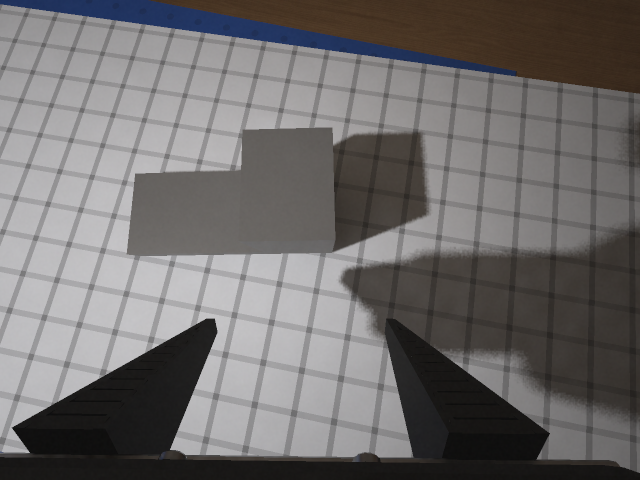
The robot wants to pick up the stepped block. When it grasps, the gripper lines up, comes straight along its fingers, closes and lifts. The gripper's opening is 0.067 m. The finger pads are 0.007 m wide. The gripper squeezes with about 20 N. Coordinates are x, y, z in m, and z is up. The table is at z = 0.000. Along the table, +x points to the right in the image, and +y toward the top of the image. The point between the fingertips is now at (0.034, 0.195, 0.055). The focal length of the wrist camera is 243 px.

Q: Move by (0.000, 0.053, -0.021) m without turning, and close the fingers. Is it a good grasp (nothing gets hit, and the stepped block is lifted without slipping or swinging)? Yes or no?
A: Yes
